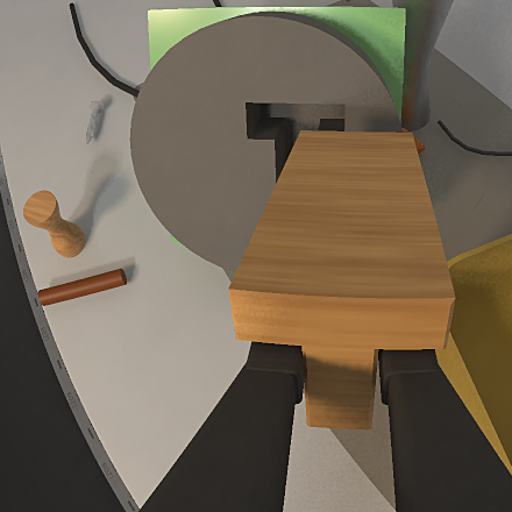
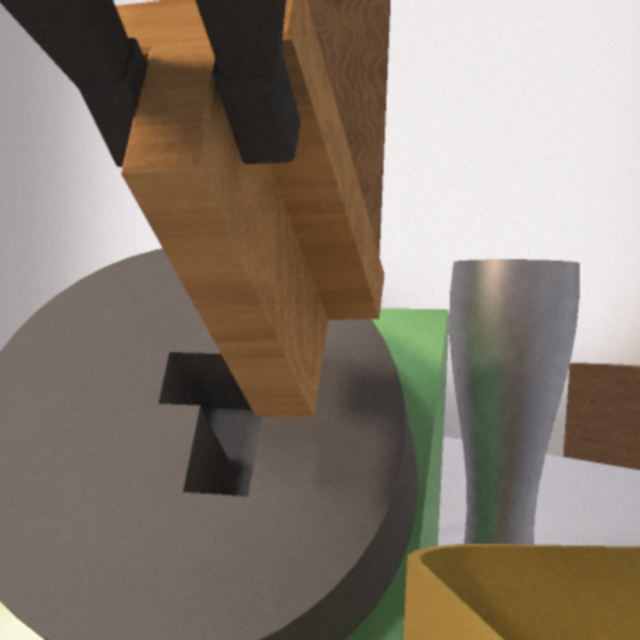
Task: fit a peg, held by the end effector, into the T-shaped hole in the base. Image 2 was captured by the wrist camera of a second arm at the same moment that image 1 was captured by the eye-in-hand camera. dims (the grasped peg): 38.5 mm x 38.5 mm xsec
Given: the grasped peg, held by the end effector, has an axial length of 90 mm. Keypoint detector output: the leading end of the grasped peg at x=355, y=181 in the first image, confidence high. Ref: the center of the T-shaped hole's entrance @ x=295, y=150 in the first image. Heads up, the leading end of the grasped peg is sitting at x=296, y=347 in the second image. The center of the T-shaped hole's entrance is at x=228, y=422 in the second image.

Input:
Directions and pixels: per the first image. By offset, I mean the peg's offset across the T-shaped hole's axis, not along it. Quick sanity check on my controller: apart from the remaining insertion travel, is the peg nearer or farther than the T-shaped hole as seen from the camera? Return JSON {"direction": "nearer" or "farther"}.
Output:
{"direction": "nearer"}
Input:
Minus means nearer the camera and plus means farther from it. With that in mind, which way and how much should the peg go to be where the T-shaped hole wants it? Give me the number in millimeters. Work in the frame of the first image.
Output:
+6 mm
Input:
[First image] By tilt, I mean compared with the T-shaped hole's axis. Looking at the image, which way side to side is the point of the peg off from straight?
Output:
Right
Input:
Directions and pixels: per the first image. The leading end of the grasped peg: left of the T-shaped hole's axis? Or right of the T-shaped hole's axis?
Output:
Right
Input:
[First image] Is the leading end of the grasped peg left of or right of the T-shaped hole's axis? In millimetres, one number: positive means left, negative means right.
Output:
-25
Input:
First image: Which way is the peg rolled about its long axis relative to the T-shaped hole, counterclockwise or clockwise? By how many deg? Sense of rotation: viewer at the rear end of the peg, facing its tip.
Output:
Counterclockwise, 1°
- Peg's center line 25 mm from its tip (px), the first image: x=353, y=214
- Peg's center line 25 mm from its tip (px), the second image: x=271, y=289
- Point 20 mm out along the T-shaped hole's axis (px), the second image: x=210, y=387
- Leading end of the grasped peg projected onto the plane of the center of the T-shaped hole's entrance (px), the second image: x=322, y=418
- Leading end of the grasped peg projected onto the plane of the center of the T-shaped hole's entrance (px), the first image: x=353, y=146
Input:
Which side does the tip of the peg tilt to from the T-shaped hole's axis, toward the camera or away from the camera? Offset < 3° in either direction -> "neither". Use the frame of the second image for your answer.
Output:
neither
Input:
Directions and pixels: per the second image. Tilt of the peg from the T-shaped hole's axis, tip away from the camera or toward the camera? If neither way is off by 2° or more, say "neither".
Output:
neither
